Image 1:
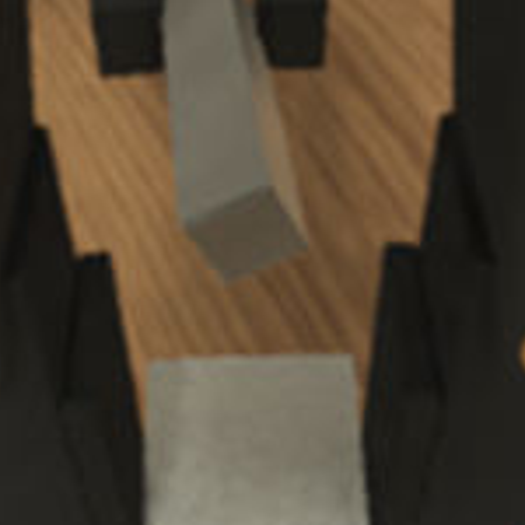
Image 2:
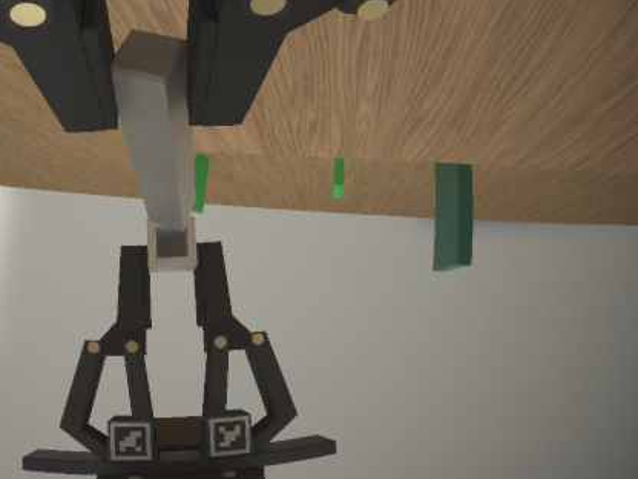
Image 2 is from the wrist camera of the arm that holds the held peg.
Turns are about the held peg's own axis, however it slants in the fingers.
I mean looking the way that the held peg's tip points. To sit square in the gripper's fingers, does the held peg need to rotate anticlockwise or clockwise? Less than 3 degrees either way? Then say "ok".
Anticlockwise
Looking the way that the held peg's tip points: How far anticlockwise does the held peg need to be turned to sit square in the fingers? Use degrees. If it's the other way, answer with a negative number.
24
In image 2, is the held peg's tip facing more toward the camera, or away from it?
Away
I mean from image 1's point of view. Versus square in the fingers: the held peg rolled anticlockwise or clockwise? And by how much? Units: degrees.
Anticlockwise, 24 degrees
